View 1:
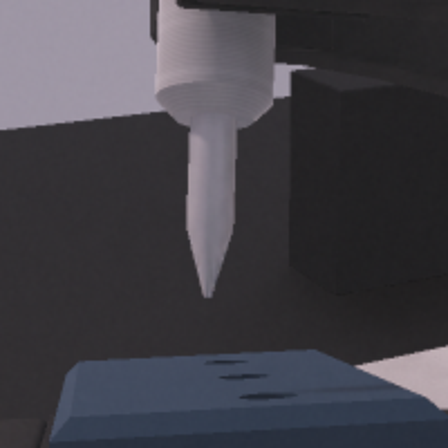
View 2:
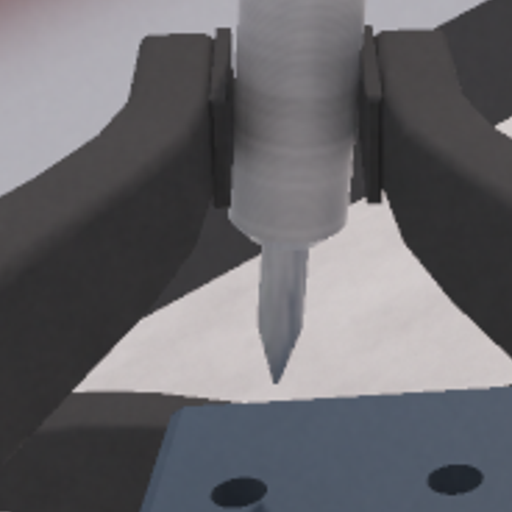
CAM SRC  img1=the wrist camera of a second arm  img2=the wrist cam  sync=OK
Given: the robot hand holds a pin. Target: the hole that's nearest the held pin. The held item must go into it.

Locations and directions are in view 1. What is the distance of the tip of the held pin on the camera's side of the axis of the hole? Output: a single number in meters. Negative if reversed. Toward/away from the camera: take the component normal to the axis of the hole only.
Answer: -0.0041
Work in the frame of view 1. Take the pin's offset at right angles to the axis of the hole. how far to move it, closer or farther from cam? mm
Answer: closer, 4.1 mm
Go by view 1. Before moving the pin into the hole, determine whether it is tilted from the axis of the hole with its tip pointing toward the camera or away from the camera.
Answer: Toward
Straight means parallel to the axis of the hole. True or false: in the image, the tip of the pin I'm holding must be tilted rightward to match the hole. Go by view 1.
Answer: True
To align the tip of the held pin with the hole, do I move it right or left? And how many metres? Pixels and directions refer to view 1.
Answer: 0.0058 m right
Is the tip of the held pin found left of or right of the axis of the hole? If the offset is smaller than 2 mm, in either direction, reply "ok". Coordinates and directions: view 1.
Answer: Left
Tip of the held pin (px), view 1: [207, 297]
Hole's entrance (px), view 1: [268, 396]
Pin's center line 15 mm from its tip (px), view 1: [212, 155]
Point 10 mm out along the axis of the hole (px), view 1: [264, 298]
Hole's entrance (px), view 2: [238, 492]
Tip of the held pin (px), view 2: [276, 382]
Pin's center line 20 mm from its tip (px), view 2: [287, 221]
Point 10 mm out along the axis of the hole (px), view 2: [227, 410]
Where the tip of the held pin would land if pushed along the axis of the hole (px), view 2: [286, 463]
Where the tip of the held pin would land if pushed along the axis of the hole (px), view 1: [212, 394]
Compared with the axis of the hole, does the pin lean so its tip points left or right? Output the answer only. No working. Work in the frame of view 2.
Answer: Left
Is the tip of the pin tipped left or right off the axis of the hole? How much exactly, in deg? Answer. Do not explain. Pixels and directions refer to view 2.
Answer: 9.2° left
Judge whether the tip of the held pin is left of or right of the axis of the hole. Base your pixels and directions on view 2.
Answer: Right
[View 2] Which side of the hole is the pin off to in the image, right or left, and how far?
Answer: Right, 5.5 mm
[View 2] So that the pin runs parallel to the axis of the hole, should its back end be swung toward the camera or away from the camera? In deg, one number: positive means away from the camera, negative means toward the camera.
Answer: 7.5
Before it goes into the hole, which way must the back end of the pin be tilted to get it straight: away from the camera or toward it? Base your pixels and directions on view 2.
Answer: The back end must be tilted 7.5° away from the camera.
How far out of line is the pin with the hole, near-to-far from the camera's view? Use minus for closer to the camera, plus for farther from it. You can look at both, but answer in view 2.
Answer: +4.5 mm
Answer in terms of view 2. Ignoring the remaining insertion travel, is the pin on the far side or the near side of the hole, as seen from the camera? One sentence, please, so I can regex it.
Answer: It is on the far side.
